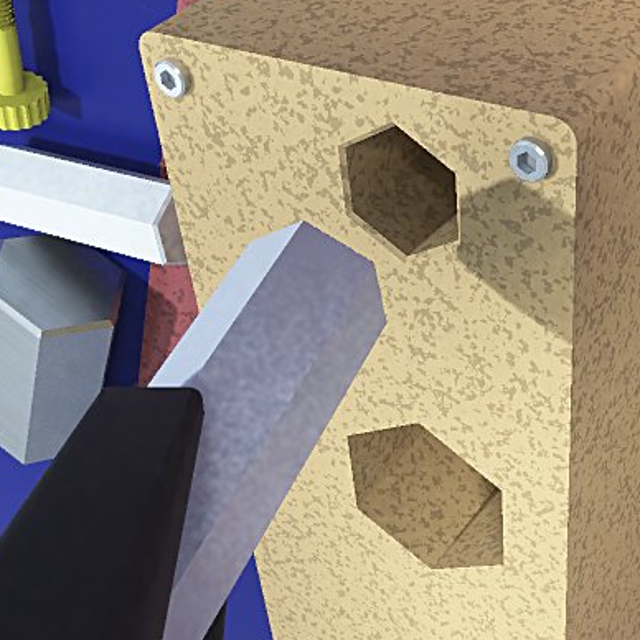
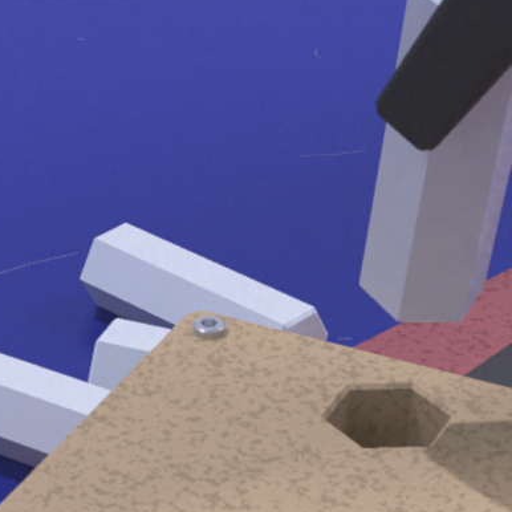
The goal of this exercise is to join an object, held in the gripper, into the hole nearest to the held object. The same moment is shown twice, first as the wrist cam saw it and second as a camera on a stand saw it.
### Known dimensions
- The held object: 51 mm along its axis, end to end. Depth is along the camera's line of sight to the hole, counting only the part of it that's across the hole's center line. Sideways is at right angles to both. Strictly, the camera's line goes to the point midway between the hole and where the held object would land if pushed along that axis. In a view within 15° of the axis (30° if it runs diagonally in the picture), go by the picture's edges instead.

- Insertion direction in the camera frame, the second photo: [0.03, 0.84, 0.55]

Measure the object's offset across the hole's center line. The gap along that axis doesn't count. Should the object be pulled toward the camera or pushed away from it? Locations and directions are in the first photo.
pushed

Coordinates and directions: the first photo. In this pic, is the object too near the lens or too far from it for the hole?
Too near
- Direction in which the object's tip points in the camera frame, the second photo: [-0.02, 0.72, 0.70]
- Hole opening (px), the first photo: (399,195)
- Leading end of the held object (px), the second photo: (420,289)

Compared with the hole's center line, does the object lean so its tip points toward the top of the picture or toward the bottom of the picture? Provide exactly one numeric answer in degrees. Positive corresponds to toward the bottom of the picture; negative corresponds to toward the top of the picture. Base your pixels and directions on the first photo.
-11
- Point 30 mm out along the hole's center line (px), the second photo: (402,235)
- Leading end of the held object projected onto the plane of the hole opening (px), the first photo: (418,191)
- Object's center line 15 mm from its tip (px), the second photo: (437,206)
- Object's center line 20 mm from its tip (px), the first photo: (241,402)
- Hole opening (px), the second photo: (388,414)
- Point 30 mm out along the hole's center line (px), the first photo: (258,321)
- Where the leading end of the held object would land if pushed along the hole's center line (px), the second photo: (410,415)
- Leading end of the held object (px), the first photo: (321,278)

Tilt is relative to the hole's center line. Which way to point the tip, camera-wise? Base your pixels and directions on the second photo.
Toward the camera.

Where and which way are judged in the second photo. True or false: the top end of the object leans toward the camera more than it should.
True
